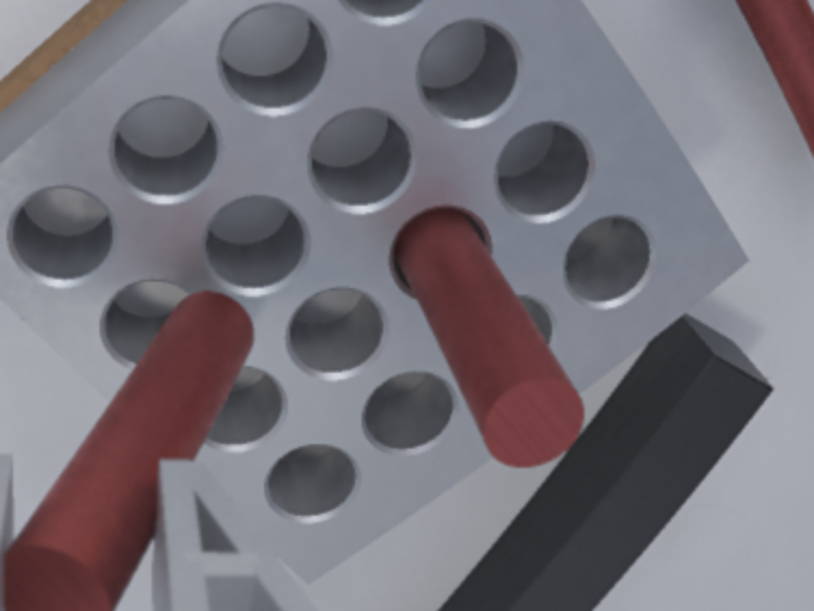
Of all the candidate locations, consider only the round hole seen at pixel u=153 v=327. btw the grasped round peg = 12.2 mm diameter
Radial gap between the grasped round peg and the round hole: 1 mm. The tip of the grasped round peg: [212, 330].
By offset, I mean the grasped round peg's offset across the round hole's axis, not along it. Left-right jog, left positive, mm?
8.3 mm

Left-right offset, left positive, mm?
-8.3 mm

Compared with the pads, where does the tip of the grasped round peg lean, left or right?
Right
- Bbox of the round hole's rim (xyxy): [104, 283, 201, 368]

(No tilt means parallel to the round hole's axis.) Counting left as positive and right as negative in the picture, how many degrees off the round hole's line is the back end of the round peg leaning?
18°

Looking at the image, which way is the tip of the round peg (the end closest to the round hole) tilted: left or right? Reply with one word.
right
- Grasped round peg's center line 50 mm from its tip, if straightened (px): [245, 562]
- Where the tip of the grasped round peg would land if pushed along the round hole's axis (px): [208, 305]
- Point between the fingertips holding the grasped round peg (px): [84, 515]

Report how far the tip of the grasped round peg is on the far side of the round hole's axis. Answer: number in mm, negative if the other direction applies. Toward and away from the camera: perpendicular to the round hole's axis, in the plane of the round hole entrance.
-2.6

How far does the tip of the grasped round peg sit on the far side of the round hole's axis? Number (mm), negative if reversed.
-2.6
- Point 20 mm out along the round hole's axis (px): [157, 400]
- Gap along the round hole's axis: 7.6 mm
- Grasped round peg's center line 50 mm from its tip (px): [90, 533]
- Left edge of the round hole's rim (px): [104, 332]

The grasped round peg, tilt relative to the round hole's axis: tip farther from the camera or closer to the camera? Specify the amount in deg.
Farther, 5 degrees
